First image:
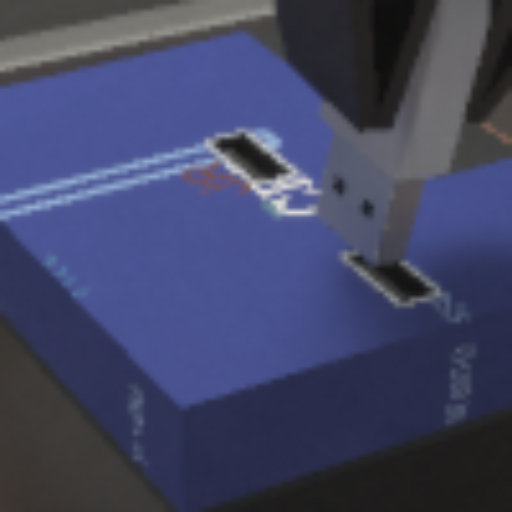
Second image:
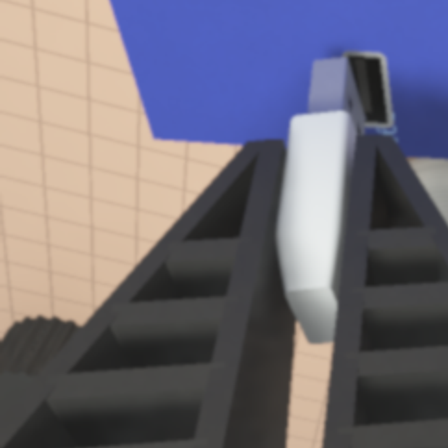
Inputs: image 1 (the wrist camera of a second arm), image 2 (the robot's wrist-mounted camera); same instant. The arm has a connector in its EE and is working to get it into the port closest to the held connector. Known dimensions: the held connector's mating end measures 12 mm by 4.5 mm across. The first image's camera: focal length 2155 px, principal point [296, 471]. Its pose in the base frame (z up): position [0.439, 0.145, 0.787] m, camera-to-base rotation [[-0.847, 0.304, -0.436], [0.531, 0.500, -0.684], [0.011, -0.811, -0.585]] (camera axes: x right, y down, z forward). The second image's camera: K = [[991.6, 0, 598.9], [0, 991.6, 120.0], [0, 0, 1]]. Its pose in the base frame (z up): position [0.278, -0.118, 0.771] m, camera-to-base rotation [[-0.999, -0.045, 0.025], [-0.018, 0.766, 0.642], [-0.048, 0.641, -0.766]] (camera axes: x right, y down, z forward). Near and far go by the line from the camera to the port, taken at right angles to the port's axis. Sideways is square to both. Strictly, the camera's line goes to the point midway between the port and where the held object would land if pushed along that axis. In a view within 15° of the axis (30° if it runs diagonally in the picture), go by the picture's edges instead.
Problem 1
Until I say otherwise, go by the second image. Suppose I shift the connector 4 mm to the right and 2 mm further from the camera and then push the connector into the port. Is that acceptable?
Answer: No. Tilt the connector's back end 11.0° to the left, pivoting on its tip. Turn it 5.1° clockwise, as seen from its back end. Then make that move, and push it straight in.
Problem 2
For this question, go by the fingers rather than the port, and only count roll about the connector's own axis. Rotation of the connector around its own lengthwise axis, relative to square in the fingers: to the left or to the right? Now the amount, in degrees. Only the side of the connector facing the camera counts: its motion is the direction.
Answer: 5.1° left
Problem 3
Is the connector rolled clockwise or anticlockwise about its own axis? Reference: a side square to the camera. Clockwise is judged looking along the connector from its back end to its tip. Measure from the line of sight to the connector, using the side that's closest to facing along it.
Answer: Anticlockwise
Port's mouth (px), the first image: [390, 274]
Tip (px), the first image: [358, 238]
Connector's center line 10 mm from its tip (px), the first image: [377, 161]
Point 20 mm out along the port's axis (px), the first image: [397, 116]
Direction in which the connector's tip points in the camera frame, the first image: [-0.20, 0.80, 0.57]
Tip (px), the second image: [340, 89]
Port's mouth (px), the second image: [368, 90]
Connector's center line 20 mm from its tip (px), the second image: [329, 201]
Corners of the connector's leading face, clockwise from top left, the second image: [313, 59], [347, 55], [365, 118], [333, 121]
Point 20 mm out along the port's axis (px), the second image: [332, 187]
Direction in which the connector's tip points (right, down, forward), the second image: [-0.12, -0.71, 0.69]
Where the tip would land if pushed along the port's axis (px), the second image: [347, 72]
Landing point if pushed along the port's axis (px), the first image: [357, 268]
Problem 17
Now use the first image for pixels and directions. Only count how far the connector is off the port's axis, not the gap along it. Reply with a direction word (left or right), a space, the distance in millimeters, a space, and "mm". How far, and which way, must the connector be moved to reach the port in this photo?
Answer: right 4 mm
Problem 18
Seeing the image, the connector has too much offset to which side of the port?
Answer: The left
